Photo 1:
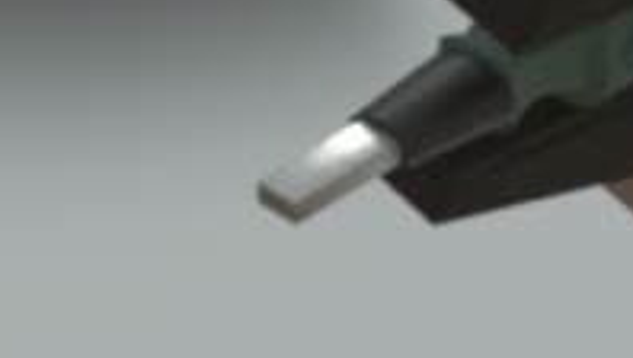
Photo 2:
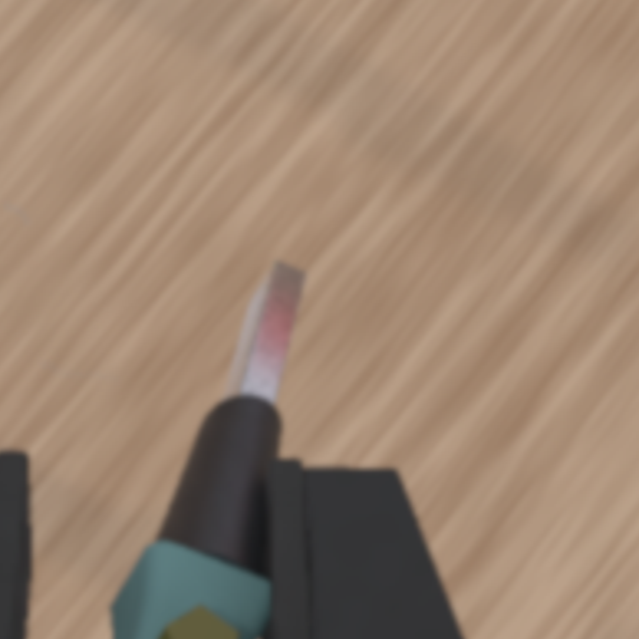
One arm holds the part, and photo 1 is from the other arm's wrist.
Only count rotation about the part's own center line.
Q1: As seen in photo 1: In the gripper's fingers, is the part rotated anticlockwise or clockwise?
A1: anticlockwise
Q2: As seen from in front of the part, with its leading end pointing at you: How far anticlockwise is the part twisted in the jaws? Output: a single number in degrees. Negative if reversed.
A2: 17
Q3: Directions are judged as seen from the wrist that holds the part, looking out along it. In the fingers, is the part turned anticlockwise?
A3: no
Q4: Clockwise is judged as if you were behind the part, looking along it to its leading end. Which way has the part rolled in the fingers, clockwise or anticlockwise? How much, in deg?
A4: 17° clockwise
